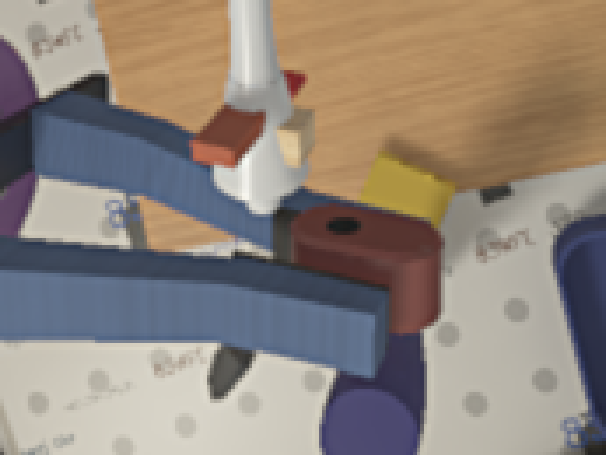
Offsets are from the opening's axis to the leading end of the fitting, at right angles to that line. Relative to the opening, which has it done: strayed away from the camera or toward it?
toward

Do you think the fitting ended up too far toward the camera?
Yes

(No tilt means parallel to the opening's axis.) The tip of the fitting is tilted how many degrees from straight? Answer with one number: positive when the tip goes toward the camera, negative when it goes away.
-12°

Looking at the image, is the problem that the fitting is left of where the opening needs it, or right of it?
It's left of it.

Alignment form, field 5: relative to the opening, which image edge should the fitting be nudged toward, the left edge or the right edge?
Right edge

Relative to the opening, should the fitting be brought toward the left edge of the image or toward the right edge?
It should be brought toward the right edge.
